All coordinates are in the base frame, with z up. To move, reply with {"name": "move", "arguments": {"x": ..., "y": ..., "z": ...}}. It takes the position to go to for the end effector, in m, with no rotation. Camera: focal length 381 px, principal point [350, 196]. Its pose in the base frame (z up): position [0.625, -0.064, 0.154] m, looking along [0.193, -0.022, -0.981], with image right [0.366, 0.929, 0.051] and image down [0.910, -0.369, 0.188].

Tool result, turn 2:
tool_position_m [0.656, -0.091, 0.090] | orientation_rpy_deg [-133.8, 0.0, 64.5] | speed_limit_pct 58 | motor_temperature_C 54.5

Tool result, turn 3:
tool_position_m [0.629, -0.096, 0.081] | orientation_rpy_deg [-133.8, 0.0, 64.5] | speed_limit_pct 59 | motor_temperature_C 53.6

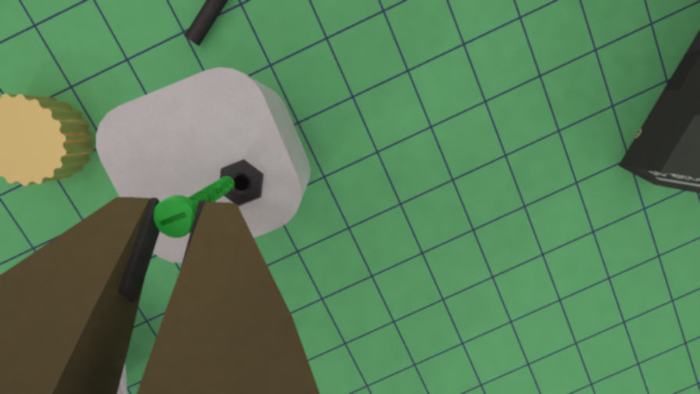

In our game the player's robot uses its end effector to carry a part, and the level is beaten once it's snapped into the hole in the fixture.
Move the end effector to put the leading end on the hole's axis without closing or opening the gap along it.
{"name": "move", "arguments": {"x": 0.630, "y": -0.093, "z": 0.081}}
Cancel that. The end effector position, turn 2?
[0.656, -0.091, 0.090]
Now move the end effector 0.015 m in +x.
{"name": "move", "arguments": {"x": 0.644, "y": -0.096, "z": 0.081}}
